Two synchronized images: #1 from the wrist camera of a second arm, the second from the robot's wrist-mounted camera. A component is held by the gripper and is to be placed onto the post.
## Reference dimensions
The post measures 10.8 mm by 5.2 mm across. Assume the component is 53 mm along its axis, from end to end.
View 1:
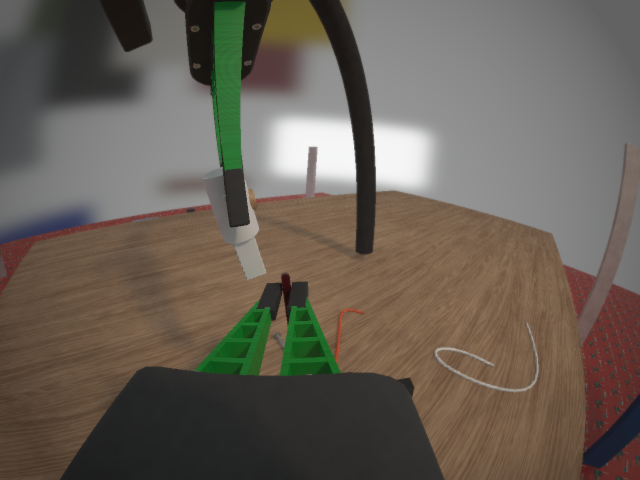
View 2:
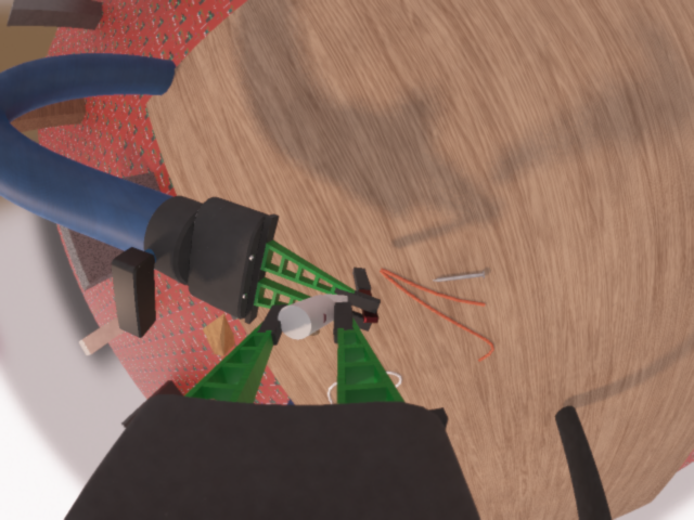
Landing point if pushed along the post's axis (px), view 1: (255, 284)
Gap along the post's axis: 8.4 mm
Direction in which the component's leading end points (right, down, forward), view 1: [0.16, 0.86, 0.49]
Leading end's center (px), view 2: (336, 302)

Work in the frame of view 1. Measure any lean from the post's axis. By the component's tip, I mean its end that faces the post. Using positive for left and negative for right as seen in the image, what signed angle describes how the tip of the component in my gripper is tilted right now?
-10°

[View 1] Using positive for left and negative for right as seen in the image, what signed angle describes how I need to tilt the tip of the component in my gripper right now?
10°

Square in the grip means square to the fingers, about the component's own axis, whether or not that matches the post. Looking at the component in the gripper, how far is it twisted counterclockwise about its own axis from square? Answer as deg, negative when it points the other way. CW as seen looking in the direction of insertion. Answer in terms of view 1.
-4
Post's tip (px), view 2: (371, 321)
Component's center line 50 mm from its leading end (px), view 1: (223, 178)
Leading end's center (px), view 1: (253, 269)
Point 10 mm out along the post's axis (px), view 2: (373, 327)
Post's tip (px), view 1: (284, 273)
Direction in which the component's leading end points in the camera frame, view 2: [0.38, -0.05, 0.92]
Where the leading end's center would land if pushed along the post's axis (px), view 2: (336, 297)
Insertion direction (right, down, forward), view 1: [0.10, 0.99, 0.02]
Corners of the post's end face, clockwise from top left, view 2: (366, 319), (377, 319), (376, 322), (366, 322)

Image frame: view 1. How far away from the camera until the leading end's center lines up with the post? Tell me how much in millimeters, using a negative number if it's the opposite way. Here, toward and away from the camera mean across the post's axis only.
+28.0

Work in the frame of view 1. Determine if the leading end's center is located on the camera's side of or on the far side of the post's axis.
Camera's side

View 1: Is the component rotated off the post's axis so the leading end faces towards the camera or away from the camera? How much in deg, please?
Away, 27°

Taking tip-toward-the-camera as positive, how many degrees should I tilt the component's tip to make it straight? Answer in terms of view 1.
27 degrees

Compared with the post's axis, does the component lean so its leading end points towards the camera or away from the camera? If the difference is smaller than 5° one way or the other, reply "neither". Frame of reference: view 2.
Away

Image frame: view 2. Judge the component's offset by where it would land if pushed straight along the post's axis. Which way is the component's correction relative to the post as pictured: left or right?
Right

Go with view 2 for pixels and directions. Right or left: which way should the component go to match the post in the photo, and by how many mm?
Right, 22.6 mm
